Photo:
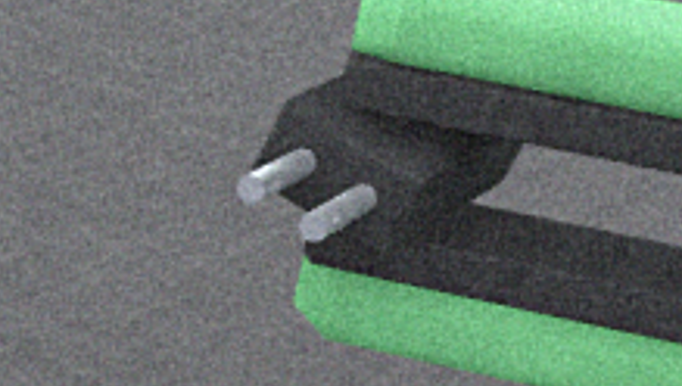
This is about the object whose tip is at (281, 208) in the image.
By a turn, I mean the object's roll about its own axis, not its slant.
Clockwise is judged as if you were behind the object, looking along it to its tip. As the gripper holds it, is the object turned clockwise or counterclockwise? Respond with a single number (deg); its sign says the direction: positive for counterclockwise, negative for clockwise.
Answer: +14
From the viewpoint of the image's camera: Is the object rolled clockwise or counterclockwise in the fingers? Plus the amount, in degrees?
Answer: 14° clockwise
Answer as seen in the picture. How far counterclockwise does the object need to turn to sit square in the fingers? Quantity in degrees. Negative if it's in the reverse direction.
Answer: +14
